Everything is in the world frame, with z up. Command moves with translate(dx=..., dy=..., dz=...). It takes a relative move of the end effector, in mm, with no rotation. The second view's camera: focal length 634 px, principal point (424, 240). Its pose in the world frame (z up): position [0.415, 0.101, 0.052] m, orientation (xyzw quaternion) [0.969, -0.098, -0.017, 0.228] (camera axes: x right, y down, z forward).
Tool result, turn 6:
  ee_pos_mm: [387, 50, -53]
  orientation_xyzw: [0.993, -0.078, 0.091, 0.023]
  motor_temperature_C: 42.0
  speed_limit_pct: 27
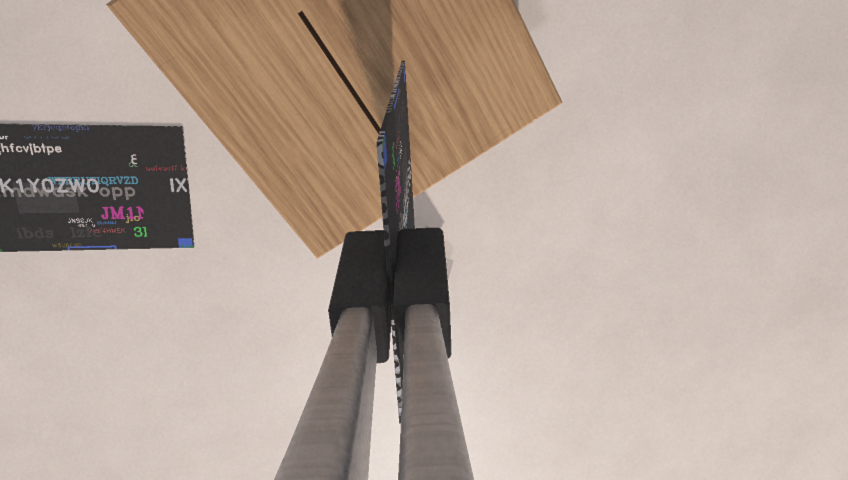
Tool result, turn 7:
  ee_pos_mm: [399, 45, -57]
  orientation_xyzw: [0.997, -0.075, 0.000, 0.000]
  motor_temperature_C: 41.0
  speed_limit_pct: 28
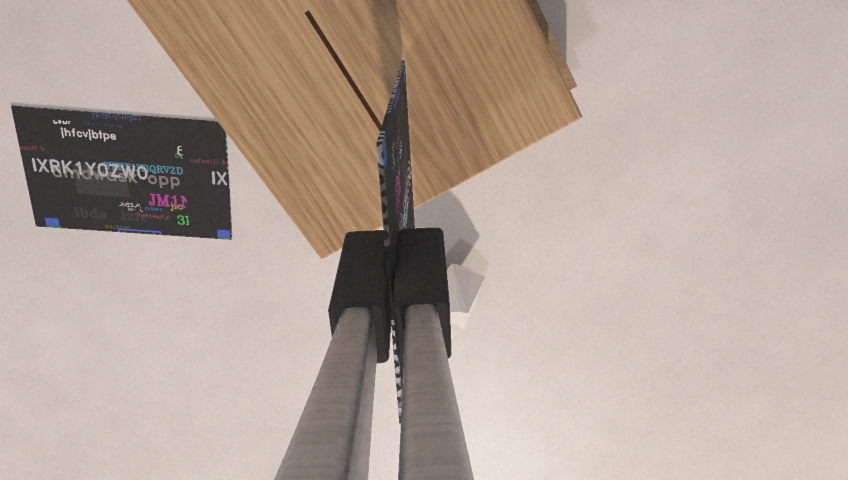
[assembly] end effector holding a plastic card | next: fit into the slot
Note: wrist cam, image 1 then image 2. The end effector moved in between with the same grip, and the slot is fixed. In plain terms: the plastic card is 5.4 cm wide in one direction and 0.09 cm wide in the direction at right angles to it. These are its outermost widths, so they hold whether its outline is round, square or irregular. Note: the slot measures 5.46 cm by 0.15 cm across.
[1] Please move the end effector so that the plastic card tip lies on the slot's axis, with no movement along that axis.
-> translate(dx=-10, dy=18, dz=0)
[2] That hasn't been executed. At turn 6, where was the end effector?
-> [387, 50, -53]
